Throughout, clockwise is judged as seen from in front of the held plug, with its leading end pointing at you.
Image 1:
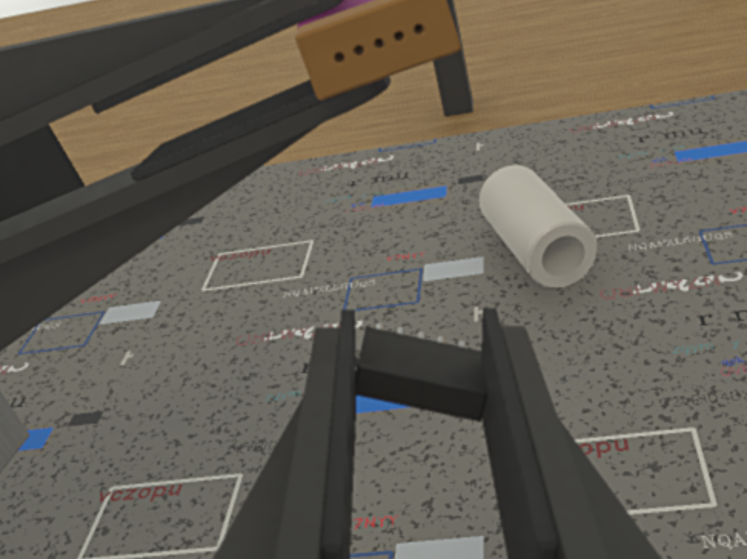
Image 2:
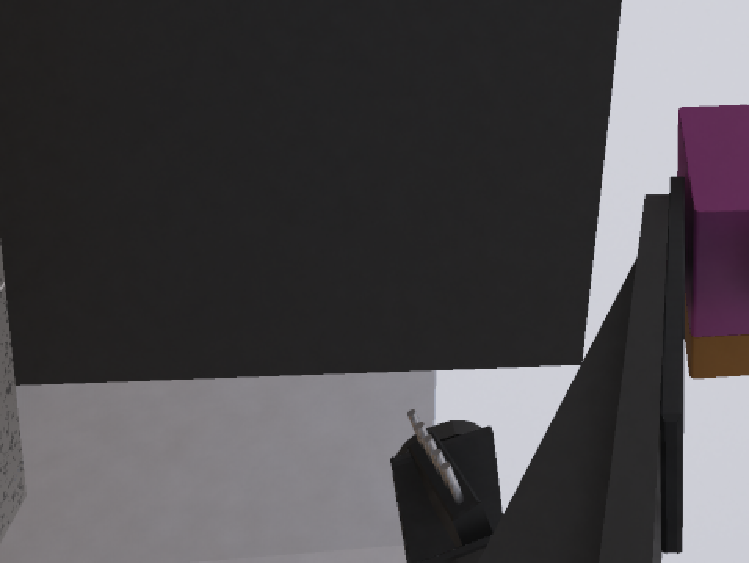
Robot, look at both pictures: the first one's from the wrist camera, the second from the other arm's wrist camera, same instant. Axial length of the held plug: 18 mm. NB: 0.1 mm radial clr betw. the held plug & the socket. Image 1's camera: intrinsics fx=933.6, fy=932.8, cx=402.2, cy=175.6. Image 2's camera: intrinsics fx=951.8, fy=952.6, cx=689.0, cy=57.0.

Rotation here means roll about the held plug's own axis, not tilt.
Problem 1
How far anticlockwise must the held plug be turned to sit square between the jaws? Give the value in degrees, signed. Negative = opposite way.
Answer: -12
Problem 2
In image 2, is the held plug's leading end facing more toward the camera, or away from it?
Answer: toward
